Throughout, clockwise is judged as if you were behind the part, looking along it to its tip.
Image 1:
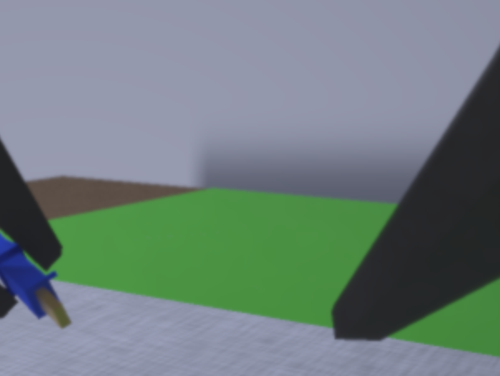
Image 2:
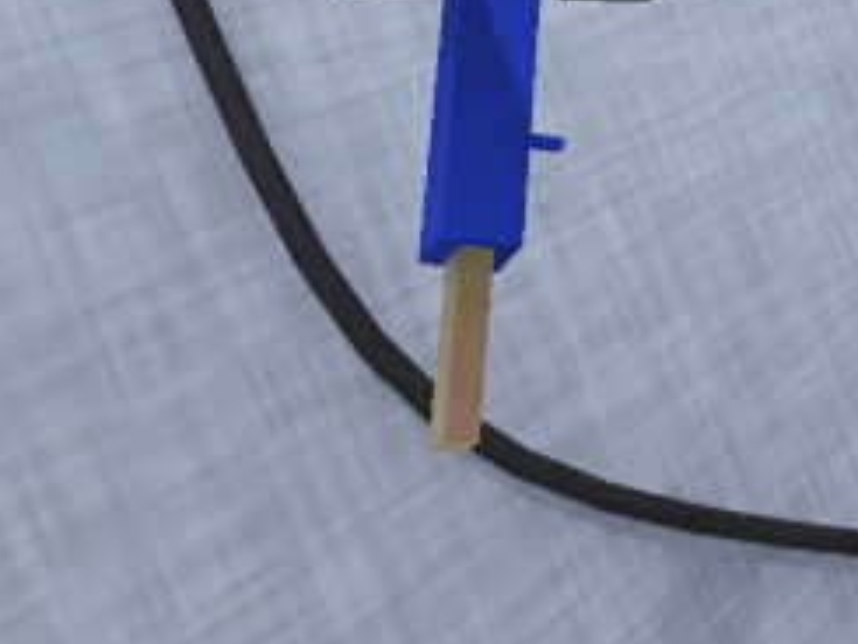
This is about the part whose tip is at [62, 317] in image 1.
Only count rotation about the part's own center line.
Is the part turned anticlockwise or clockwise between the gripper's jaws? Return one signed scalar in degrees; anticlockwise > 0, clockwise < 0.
18

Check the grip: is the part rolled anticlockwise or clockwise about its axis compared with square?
anticlockwise
